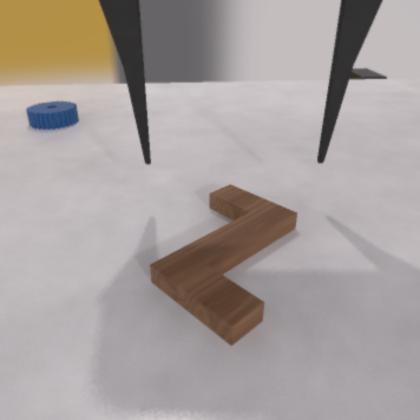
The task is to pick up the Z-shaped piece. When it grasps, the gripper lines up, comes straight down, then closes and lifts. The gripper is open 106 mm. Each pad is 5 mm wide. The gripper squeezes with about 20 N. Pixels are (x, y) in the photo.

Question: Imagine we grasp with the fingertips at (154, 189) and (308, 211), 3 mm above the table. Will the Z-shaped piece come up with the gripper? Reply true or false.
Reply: false
